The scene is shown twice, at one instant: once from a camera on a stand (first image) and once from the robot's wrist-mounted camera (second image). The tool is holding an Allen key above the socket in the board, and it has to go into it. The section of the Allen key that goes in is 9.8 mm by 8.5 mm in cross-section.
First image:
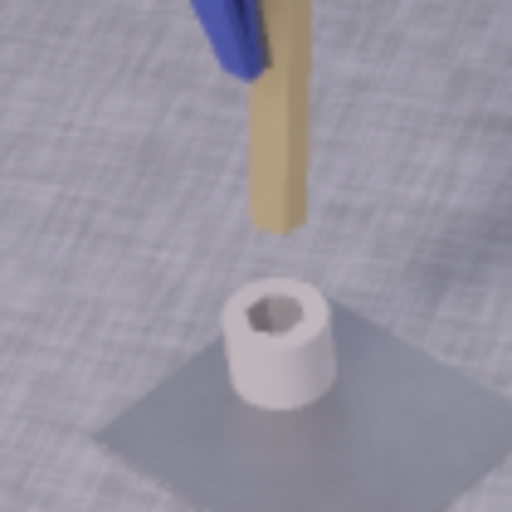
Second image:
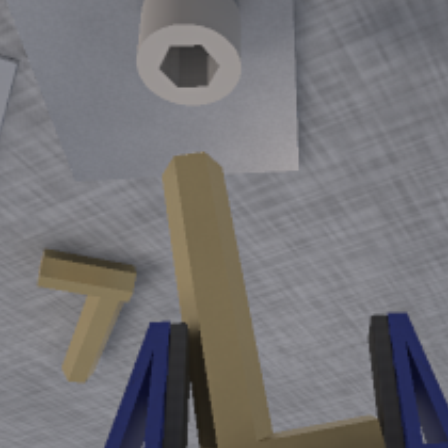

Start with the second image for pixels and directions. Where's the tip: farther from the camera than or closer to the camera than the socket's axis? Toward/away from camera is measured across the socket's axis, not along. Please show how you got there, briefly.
The second image: tip at (191, 168), socket at (189, 66)
The first image: tip at (277, 220), socket at (275, 314)
Let g be the gap along the axis, d the offset away from the second image's camera, and s the offset to the right in the second image
s ≈ 1.1 mm
In the second image it looks 16.0 mm out along the axis: 0.65 g + 0.76 d = 16.0
In the first image it looks 14.4 mm out along the axis: 0.76 g - 0.56 d + 0.34 s = 14.4
Solving: g = 20.8 mm, d = 3.2 mm
So: farther

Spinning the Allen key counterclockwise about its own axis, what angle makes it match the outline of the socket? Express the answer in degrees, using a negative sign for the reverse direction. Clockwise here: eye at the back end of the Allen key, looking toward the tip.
1

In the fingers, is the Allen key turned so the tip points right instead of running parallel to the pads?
no

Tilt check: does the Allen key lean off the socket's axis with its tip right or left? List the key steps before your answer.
Tip at (191, 168)
30 mm back along its center line: (217, 326)
If it were straight, that would be at (185, 326)
The difference has a component of 32.4 px right
At about 7.08 px/mm, that's 32.4 / 7.08 = 4.6 mm
Its back end leans asin(4.6 / 30) = 9° that way, so its tip points left
So: left

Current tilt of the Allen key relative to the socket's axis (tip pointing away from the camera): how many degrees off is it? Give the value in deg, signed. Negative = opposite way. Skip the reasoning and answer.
-1

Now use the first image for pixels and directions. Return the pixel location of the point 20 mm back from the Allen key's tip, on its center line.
(279, 110)

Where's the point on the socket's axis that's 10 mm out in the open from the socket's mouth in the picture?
(268, 266)

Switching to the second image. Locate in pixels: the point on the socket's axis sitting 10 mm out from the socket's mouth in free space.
(187, 107)

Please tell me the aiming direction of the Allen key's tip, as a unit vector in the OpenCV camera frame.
[-0.21, -0.83, 0.52]

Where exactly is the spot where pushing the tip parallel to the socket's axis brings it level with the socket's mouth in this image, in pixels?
(195, 81)

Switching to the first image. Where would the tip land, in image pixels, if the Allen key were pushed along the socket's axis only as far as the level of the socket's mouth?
(291, 320)
